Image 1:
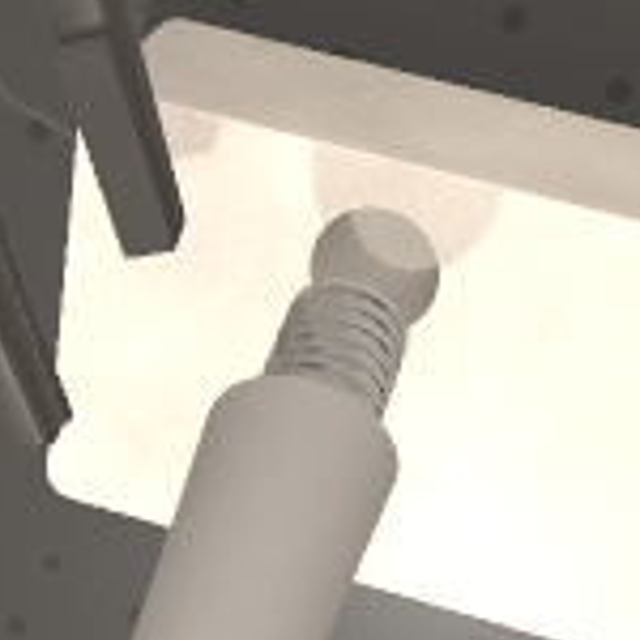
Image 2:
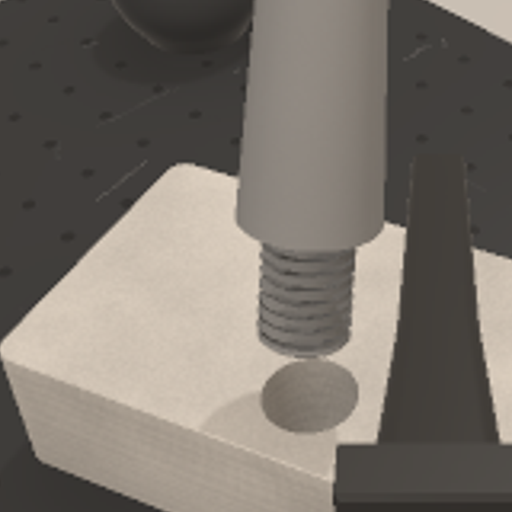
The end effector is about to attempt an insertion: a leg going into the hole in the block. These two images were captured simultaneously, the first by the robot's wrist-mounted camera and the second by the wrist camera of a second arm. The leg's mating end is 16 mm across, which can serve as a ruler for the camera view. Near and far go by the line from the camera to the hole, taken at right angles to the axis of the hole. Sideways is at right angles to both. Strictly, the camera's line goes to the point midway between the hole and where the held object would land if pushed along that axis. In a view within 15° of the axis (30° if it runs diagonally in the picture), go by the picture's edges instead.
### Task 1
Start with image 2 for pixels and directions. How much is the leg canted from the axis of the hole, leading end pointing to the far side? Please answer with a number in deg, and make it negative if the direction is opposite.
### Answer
-16
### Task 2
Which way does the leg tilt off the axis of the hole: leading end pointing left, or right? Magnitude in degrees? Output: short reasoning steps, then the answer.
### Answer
Leading end at (303, 336)
50 mm back along its center line: (319, 48)
If it were straight, that would be at (275, 91)
The difference has a component of 50.7 px right
At about 6.88 px/mm, that's 50.7 / 6.88 = 7.4 mm
Its rear end leans asin(7.4 / 50) = 9° that way, so its leading end points left
Answer: Left, 9 degrees
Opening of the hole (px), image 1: (373, 272)
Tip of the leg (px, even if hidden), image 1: (349, 324)
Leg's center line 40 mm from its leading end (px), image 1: (256, 565)
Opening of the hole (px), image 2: (309, 395)
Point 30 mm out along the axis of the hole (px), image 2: (295, 270)
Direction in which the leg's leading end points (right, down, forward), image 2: [-0.09, 0.90, 0.42]
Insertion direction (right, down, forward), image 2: [0.01, 0.74, 0.67]
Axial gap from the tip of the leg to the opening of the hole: 13.9 mm
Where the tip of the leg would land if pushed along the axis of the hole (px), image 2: (310, 390)
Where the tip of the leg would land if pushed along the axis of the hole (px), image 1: (375, 280)
